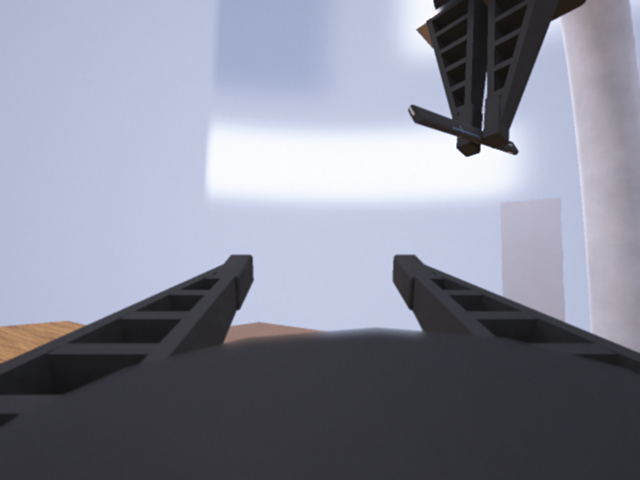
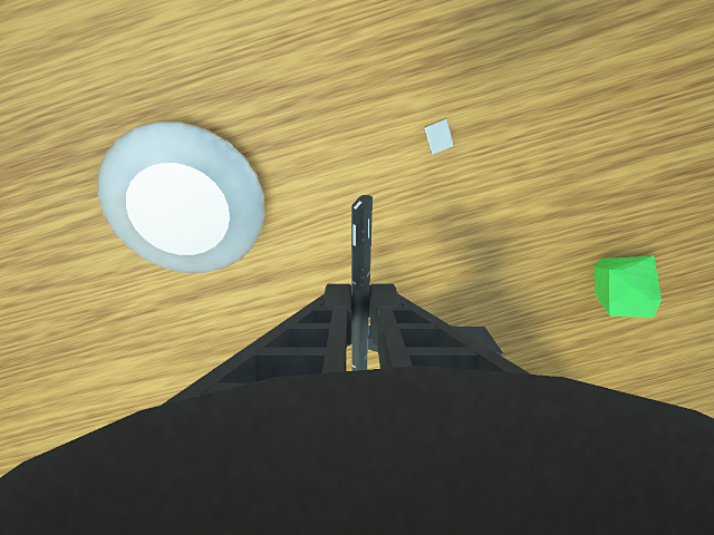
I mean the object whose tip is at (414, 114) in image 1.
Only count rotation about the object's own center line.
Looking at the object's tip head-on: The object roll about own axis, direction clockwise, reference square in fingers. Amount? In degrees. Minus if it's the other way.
-22

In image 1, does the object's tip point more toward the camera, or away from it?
toward

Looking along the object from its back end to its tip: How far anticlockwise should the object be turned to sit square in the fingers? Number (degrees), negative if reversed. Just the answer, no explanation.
22
